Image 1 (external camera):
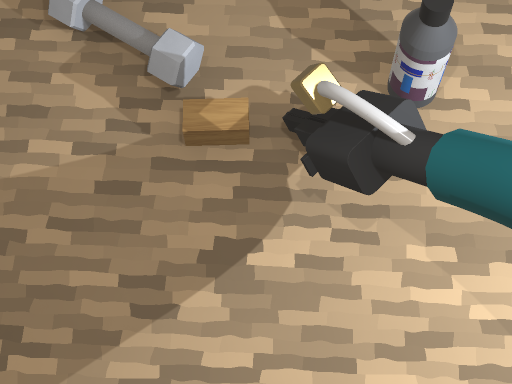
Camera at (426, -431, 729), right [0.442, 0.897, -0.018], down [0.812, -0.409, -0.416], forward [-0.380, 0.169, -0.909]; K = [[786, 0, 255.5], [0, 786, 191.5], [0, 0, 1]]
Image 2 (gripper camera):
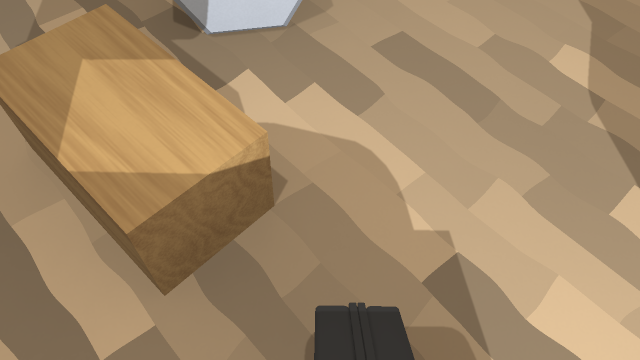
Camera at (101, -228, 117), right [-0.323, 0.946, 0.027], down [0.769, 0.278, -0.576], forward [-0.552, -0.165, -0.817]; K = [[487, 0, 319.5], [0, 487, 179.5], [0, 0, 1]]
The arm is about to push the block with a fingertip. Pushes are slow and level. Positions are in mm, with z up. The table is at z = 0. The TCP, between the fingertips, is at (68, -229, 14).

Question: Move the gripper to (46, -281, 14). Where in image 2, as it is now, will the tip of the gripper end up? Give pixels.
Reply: (183, 191)

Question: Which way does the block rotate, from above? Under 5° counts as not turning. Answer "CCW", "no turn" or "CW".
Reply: no turn
